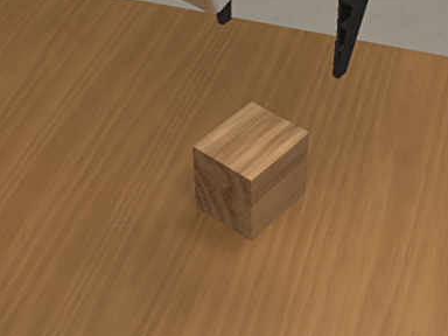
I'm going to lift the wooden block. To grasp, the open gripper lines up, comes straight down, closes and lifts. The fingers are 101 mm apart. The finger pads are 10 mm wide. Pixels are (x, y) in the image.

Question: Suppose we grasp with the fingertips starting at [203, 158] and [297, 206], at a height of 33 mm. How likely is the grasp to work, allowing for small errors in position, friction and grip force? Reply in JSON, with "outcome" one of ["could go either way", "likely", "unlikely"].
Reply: {"outcome": "likely"}
